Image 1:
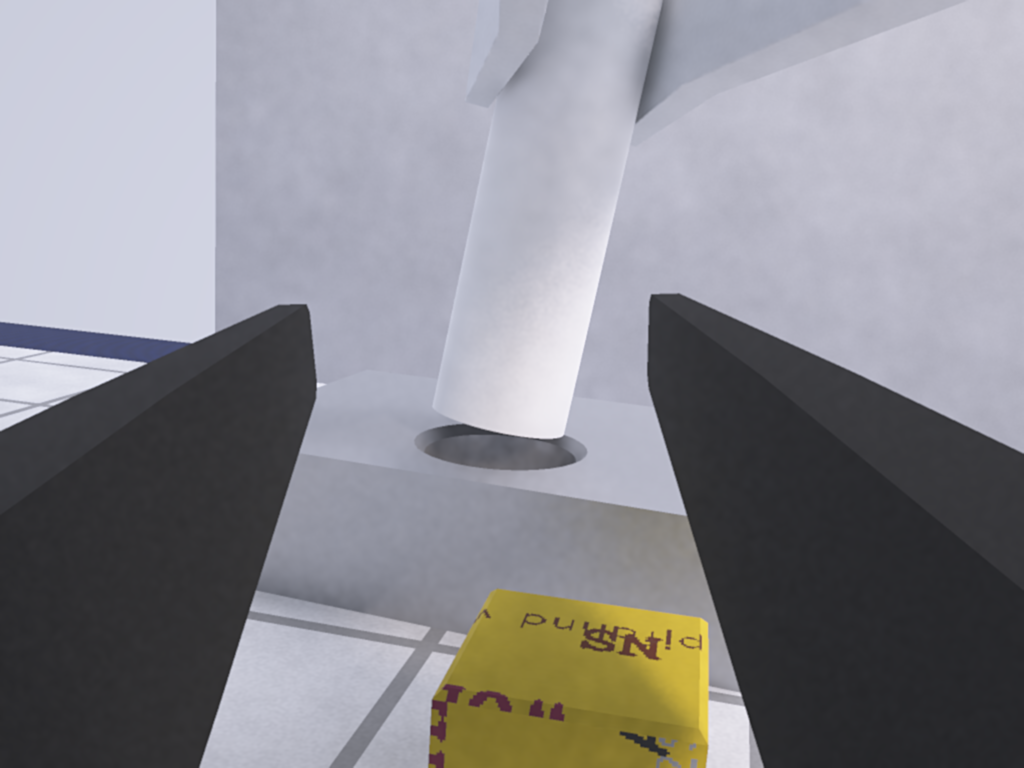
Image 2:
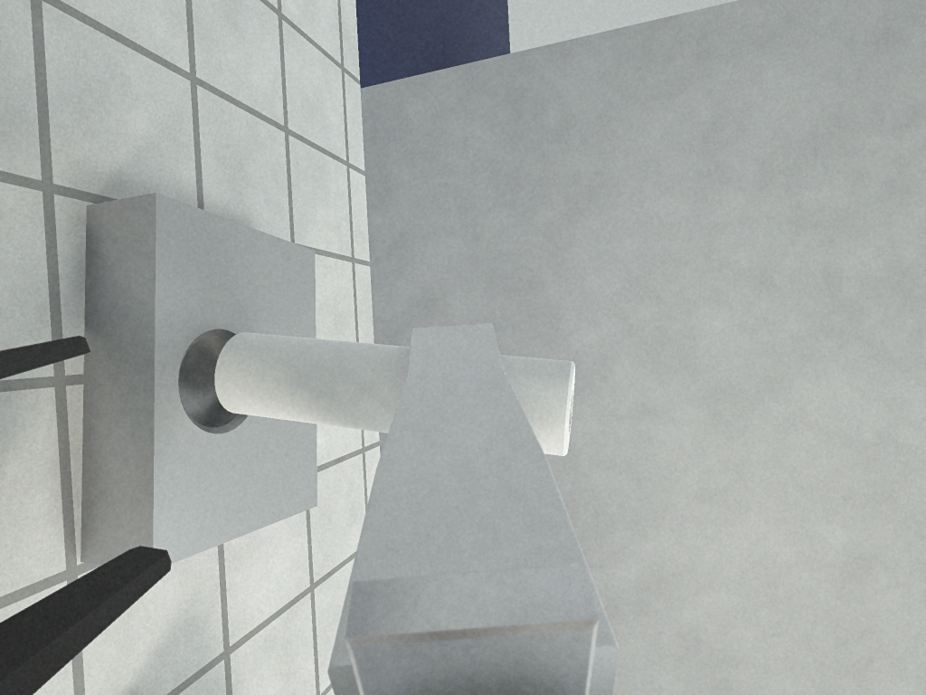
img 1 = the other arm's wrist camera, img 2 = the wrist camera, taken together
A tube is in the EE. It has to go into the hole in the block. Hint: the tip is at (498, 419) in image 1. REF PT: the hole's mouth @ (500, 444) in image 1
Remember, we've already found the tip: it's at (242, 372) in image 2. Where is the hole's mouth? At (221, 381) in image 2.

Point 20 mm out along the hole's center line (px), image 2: (274, 379)
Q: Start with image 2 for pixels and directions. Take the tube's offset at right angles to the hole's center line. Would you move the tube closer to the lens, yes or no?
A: Yes
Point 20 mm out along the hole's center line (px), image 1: (507, 340)
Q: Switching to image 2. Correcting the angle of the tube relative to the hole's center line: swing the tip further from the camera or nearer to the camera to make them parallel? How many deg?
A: Further, 5.8°
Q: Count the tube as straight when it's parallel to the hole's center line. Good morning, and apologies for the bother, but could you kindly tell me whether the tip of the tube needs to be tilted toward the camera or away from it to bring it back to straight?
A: Away
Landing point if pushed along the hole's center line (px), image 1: (497, 436)
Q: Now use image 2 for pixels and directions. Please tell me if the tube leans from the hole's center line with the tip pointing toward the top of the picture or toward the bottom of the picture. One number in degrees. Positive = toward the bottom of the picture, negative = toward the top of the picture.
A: -7.1
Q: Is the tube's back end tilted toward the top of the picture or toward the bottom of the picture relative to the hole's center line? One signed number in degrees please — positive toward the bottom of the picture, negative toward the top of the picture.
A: 7.1
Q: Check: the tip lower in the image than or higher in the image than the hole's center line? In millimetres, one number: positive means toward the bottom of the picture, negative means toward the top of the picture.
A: -2.4
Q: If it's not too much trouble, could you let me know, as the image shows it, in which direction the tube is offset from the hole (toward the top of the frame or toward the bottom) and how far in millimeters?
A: Toward the top of the frame, 2.4 mm
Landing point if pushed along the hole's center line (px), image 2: (234, 373)
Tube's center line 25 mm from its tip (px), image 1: (525, 293)
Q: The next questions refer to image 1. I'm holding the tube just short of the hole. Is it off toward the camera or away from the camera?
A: It's off away from the camera.
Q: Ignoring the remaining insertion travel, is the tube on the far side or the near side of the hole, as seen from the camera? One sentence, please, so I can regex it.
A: It is on the far side.
